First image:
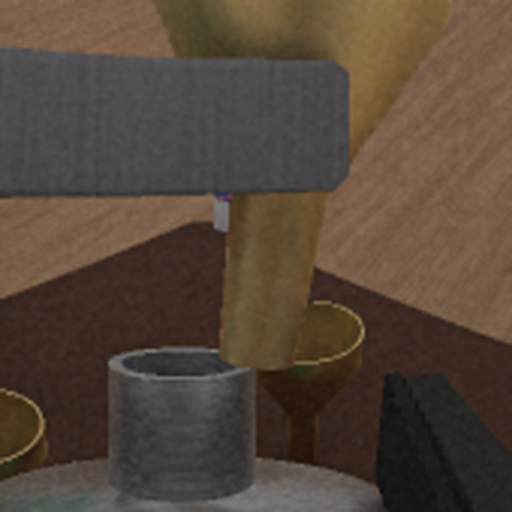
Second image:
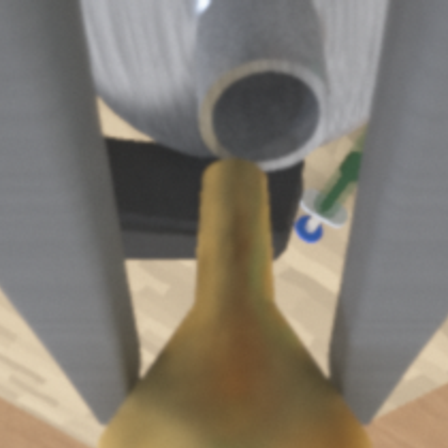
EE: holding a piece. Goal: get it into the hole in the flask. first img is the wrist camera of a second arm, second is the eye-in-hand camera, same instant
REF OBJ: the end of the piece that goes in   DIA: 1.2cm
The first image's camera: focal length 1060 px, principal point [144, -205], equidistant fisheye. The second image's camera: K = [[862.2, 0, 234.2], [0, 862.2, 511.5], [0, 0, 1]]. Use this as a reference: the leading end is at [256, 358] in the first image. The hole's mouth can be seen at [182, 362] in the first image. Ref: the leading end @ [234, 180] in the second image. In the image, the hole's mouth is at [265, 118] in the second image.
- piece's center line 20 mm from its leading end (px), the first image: [277, 206]
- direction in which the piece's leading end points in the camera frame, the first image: [-0.12, 0.96, -0.24]
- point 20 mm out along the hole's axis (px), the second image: [275, 227]
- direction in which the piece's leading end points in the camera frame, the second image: [0.00, -0.96, 0.29]
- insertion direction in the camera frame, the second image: [-0.05, -0.91, 0.41]
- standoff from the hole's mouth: 1.7 mm
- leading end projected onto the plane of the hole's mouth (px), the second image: [234, 172]
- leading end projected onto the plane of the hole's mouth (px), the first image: [256, 370]
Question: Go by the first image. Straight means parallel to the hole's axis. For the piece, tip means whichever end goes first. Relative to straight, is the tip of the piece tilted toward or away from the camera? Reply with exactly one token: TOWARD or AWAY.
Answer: AWAY
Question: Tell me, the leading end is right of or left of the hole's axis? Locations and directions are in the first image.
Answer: right
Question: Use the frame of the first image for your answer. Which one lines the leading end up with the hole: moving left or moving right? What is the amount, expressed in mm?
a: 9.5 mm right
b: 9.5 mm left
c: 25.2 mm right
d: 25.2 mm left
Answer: b
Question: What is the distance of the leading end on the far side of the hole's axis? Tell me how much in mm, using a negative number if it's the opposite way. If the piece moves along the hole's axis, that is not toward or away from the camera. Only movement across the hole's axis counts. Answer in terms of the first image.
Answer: -5.0
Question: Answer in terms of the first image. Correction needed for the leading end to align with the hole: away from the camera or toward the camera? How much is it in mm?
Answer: 5.0 mm away
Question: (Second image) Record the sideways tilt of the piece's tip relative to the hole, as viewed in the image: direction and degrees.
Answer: Right, 4°
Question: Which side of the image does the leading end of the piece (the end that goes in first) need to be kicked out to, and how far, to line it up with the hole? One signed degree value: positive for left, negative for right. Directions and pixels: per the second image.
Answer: 4°
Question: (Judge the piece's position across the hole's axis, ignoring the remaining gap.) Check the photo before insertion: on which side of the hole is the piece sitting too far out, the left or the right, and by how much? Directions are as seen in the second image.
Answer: The left, 5.3 mm
